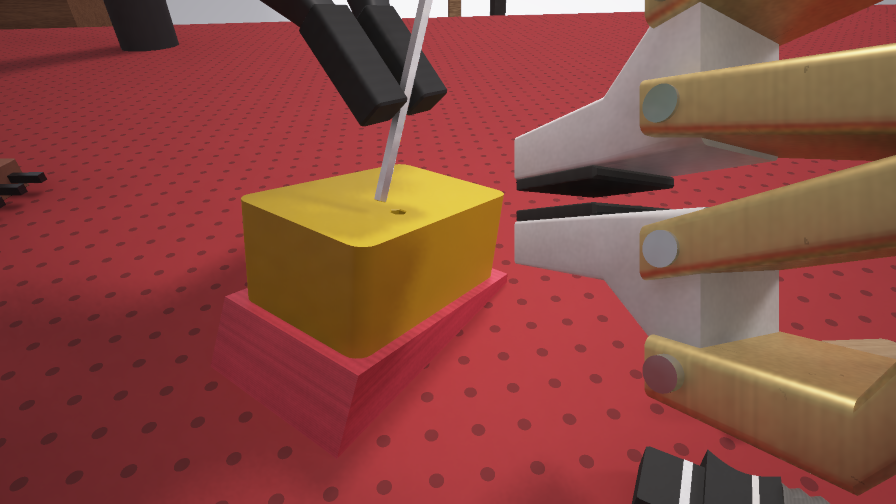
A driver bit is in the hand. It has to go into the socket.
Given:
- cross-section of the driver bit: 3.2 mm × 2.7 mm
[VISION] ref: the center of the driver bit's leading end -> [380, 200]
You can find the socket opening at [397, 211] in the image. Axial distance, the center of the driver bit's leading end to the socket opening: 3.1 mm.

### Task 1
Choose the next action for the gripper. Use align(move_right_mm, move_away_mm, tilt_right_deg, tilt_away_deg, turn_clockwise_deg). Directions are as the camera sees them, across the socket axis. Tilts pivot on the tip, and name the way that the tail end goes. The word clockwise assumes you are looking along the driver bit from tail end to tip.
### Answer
align(4.2, 2.2, -10, -12, 5)
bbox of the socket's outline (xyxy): [390, 209, 405, 214]
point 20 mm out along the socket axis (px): [403, 125]
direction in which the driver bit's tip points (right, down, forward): [-0.25, 0.95, 0.18]
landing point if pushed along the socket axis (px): [379, 213]
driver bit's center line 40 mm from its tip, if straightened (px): [390, 5]
